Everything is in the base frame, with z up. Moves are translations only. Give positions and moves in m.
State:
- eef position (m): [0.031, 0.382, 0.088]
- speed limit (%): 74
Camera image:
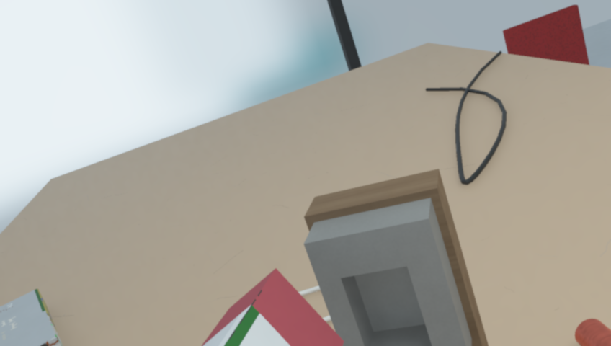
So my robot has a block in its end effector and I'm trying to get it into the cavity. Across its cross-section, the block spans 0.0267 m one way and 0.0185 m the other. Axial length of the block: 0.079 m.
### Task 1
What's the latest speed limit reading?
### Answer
74%

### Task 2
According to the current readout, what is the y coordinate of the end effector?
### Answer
0.382

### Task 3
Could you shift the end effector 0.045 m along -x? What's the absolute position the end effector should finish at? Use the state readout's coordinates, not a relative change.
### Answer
[-0.014, 0.382, 0.088]
